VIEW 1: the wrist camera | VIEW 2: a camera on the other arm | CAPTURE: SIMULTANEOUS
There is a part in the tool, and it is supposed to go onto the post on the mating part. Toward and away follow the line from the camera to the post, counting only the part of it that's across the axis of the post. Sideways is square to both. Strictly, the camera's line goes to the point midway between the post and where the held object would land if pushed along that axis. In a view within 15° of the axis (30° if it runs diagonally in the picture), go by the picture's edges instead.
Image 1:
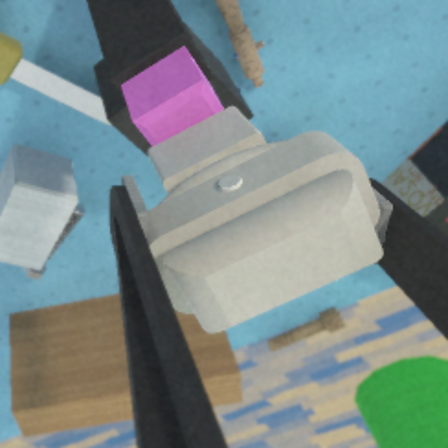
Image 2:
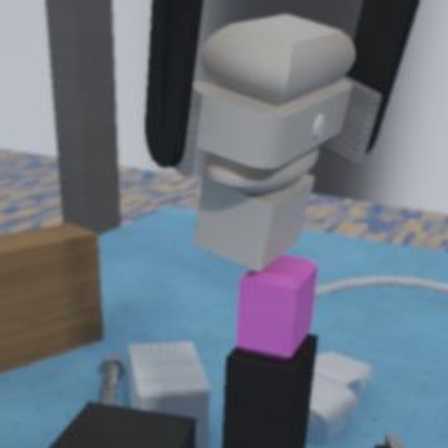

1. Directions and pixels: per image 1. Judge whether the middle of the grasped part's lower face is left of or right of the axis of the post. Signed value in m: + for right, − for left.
0.002
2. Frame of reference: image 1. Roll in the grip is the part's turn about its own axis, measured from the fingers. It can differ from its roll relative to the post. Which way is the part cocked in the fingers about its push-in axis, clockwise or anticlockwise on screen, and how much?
anticlockwise, 29°
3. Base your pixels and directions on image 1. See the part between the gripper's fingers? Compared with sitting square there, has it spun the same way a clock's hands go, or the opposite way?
It has spun the opposite way to a clock's hands, by 29°.
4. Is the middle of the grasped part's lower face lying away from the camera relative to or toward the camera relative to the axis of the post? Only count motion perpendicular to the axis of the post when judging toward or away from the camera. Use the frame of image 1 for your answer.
away
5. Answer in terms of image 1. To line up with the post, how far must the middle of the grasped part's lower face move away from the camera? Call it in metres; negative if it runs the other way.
-0.008
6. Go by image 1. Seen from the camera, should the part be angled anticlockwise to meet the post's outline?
Yes
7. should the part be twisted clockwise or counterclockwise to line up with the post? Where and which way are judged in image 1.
counterclockwise
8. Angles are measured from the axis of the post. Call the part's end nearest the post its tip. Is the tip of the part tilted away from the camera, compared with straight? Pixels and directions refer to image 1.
Yes
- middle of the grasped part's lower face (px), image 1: [204, 156]
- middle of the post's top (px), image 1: [182, 124]
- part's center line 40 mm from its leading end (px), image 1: [269, 250]
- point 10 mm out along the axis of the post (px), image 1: [193, 149]
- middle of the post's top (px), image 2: [280, 264]
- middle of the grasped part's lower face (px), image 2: [248, 242]
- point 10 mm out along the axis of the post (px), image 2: [284, 222]
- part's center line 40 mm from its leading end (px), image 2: [282, 63]
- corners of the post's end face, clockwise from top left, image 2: [250, 269], [270, 252], [309, 258], [291, 276]
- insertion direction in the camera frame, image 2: [-0.06, 0.87, 0.49]
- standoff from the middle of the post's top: 0.004 m
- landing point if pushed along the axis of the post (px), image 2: [247, 258]
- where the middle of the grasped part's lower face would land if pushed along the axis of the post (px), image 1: [199, 146]
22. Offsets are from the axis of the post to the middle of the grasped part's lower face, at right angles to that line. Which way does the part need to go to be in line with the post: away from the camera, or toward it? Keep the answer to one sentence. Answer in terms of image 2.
It needs to go toward the camera.
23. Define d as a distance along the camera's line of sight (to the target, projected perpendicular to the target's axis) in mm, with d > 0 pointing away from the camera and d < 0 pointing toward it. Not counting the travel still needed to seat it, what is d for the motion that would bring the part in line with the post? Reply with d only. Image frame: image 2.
-2
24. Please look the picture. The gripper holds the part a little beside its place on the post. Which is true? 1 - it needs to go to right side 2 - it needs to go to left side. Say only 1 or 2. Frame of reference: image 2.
1
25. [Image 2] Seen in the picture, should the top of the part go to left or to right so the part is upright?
left
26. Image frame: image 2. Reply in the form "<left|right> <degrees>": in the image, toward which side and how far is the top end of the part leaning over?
right 7
